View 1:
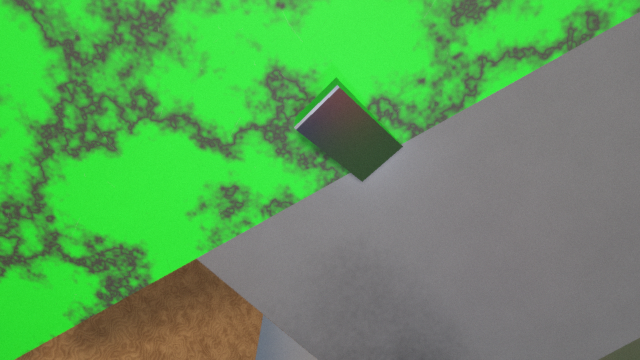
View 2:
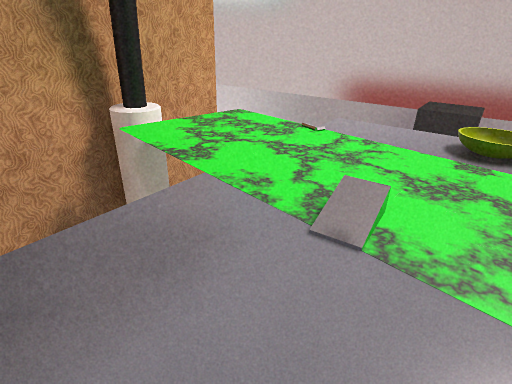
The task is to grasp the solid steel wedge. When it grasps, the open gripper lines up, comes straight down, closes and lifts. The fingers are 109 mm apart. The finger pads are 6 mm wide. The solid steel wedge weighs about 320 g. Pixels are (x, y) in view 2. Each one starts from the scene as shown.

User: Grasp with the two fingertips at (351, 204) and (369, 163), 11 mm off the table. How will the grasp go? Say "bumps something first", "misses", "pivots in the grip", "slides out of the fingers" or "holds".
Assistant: bumps something first

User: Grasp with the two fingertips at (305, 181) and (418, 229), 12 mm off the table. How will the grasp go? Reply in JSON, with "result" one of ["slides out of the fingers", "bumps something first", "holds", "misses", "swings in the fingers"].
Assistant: {"result": "holds"}

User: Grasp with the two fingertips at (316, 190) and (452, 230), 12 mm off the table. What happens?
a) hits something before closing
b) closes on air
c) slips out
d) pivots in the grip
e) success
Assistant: e
